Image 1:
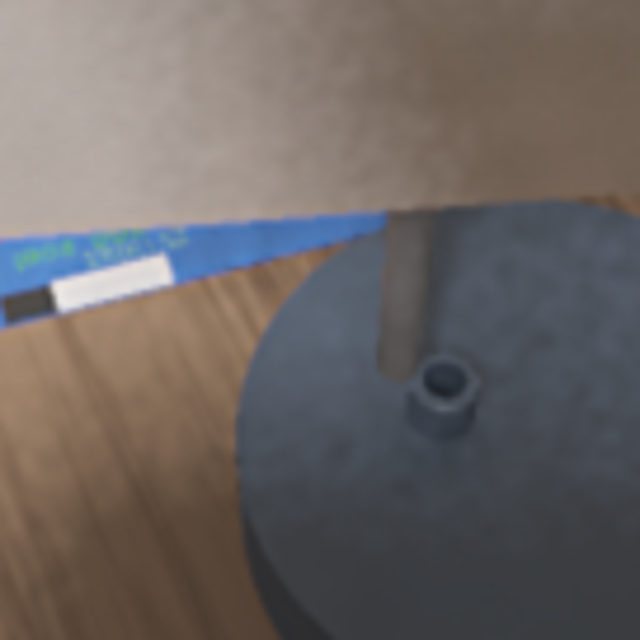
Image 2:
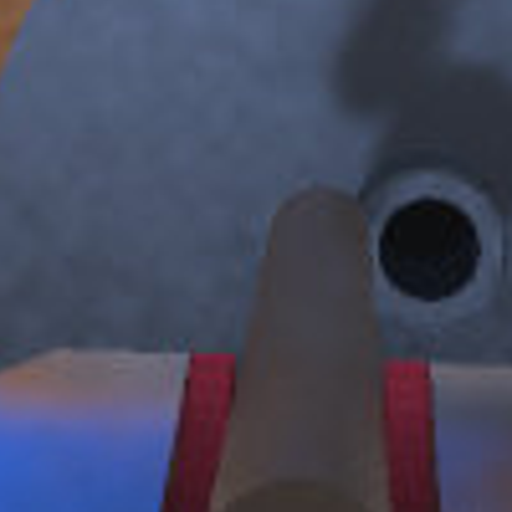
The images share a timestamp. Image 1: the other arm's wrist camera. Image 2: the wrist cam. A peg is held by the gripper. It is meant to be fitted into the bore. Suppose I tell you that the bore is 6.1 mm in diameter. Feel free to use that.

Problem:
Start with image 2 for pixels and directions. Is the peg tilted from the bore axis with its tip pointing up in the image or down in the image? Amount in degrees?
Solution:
0°

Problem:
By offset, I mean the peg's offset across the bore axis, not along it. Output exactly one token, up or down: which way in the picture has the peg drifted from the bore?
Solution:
up

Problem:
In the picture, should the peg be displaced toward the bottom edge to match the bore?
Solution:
Yes

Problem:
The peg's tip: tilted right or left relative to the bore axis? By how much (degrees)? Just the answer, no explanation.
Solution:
0°
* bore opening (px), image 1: (444,380)
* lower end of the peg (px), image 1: (397,364)
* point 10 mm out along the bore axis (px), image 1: (450,338)
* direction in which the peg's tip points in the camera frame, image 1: [0.05, 0.56, 0.83]
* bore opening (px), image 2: (429,249)
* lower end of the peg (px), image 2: (320,237)
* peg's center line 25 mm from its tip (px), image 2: (315,309)
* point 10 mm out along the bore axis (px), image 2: (435,275)
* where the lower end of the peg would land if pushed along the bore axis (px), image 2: (320,229)
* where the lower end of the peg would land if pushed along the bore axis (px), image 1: (396,377)

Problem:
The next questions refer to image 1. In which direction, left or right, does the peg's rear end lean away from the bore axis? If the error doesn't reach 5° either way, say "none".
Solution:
none
